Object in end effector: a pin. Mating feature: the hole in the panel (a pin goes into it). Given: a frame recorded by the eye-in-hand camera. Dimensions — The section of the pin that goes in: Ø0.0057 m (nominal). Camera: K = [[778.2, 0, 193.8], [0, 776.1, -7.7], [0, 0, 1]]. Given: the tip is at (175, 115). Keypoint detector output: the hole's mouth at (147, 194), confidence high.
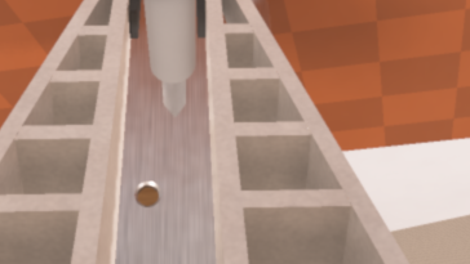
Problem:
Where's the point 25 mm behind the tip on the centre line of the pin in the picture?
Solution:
(173, 68)

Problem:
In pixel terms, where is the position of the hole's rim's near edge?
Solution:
(148, 204)

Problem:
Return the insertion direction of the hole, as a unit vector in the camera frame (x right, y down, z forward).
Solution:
[0.00, 0.57, 0.82]

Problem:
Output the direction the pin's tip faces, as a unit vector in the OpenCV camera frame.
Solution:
[0.00, 0.57, 0.82]

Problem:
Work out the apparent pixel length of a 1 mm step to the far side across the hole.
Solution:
3.5

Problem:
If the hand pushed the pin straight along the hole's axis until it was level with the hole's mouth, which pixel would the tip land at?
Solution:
(177, 156)

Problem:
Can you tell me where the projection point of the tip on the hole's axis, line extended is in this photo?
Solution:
(142, 156)

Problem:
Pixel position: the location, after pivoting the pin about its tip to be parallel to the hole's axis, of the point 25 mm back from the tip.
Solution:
(173, 68)

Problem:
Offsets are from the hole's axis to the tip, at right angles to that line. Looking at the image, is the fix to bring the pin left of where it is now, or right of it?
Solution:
The fix is to bring it left.

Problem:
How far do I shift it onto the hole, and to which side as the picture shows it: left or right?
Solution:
9.1 mm to the left

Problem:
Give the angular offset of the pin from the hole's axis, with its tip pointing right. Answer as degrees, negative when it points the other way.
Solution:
0

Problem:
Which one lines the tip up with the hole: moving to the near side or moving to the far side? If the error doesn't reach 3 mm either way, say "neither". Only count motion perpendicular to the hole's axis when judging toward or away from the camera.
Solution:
Near side

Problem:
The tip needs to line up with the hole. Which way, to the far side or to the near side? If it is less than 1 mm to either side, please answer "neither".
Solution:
Near side
